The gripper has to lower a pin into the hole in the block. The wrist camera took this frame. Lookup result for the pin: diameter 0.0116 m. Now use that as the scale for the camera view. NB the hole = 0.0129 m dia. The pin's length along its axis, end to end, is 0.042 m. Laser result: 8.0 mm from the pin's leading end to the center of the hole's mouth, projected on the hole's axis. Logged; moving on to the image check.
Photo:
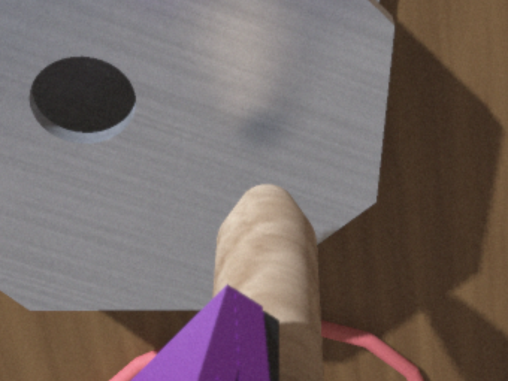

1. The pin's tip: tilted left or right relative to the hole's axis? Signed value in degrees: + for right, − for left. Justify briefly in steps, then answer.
Tip at [267, 207]
10 mm back along its center line: [266, 259]
If it were straight, that would be at [270, 264]
The difference has a component of 4.5 px left
At about 8.79 px/mm, that's 4.5 / 8.79 = 0.5 mm
Its rear end leans asin(0.5 / 10) = 3° that way, so its tip points right
So: 3
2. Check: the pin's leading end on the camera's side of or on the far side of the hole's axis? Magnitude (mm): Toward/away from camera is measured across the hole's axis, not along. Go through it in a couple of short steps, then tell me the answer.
Tip at [267, 207], hole at [82, 100]
Gap along the axis ≈ 8.0 mm
Pushed straight in, it lands at [264, 165]
Its miss has a component of 57.9 px away from the camera
Scale that way ≈ 6.52 px/mm
Offset = 57.9 / 6.52 = 8.9 mm
So: 8.9 mm to the far side
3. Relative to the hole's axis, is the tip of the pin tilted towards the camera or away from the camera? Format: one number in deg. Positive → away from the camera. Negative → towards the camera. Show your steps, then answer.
If it were straight, the pin would be seen about 40° from end-on
It's seen about 36° from end-on
Its rear end leans 40 - 36 = 4° towards the camera, so its tip points away from the camera
So: 4
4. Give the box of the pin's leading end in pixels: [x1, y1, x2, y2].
[239, 184, 294, 229]
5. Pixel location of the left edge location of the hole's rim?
[29, 98]
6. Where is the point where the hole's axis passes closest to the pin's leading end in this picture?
[76, 140]
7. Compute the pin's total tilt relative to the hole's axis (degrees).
5
